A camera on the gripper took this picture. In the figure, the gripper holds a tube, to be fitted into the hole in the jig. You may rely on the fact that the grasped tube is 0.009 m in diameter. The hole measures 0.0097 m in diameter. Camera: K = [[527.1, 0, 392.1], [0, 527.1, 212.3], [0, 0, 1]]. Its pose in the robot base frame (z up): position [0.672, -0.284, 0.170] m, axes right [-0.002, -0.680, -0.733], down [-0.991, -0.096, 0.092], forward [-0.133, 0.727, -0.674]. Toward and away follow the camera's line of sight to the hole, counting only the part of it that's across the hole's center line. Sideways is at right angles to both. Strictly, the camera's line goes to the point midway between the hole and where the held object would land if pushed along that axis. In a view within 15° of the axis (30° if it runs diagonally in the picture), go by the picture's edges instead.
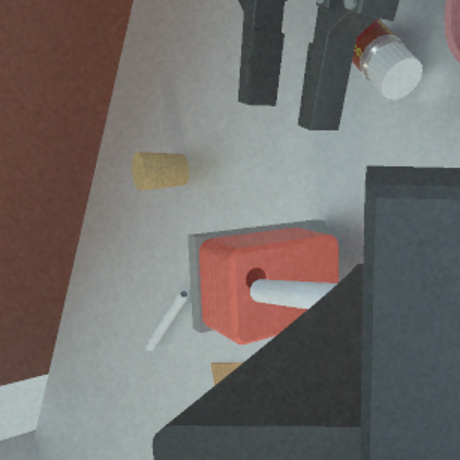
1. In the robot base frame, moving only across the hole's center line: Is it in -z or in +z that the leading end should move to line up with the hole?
-z
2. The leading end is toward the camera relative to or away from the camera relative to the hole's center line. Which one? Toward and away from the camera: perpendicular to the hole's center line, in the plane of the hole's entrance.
Toward
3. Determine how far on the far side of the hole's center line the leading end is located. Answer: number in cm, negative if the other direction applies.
-0.84
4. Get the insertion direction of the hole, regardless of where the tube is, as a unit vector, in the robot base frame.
[0.00, 1.00, 0.00]
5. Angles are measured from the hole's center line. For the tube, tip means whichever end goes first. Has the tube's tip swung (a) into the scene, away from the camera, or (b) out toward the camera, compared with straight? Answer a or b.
a
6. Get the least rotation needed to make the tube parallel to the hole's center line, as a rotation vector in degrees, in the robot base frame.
[7, 0, -11]
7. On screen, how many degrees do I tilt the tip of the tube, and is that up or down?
6°, up
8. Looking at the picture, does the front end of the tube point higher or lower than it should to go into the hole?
lower
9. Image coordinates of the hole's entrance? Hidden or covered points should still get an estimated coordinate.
[256, 279]
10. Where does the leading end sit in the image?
[260, 290]
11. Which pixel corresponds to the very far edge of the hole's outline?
[265, 282]
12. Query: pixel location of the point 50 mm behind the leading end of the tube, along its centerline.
[319, 296]
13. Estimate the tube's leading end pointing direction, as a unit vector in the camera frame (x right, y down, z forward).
[-0.58, 0.08, 0.81]
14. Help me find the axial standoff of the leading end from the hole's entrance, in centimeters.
2.02 cm
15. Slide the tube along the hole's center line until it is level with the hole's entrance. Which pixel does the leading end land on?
[237, 281]
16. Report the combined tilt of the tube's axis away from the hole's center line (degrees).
13°
